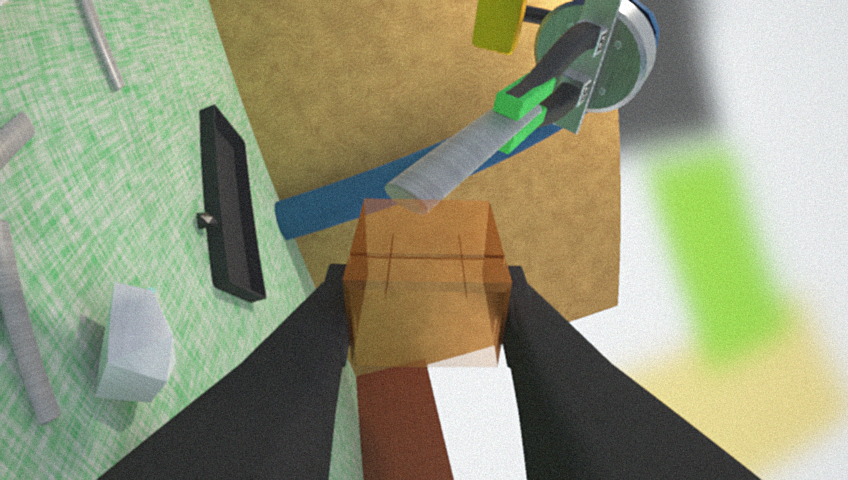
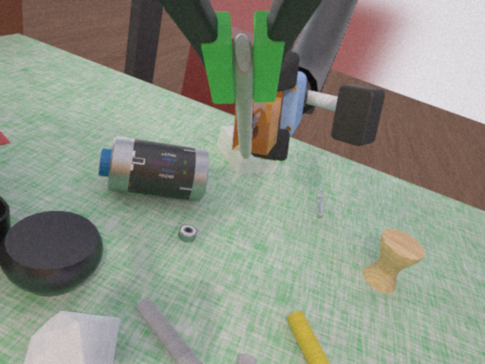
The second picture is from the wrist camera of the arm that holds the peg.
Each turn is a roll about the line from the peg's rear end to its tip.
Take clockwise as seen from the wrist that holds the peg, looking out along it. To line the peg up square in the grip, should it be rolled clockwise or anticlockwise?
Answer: clockwise

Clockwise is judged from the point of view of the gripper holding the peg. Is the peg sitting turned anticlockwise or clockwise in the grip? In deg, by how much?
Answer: anticlockwise, 4 degrees
